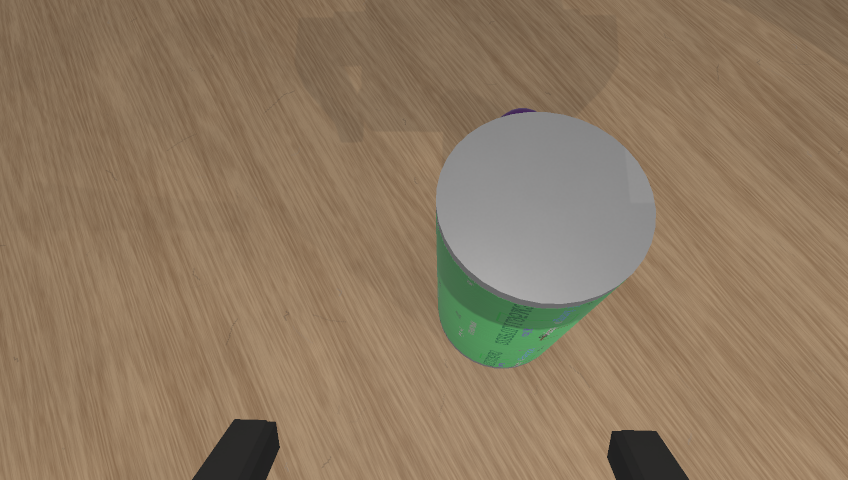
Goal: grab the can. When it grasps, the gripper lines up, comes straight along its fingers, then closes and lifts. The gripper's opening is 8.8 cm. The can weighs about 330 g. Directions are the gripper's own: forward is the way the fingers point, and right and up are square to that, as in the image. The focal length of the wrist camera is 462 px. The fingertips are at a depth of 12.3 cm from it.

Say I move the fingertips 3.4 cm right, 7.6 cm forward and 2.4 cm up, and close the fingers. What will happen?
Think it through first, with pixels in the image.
Open fingertips: (419, 246) and (642, 249)
Their height above the table: 7.6 cm
Way in: clear.
The fingers overlap it by 5.5 cm from their tips.
Width at the pads: 6.5 cm
Once gripped, the pads press on it head-on.
Weight: about 330 g
Center of mass: (514, 268)
The pads can hold that.
Answer: It's held firmly, and lifts cleanly.

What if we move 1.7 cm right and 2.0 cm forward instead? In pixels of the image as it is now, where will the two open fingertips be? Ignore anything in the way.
(353, 387) and (643, 394)

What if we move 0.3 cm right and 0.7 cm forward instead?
(295, 416) and (610, 424)

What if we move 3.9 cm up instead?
(258, 305) and (632, 312)

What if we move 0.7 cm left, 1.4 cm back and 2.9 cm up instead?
(210, 376) and (615, 386)

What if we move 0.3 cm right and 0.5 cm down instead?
(290, 448) and (616, 458)

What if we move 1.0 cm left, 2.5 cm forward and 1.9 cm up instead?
(266, 323) and (554, 328)

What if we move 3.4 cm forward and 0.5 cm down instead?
(313, 368) and (573, 374)
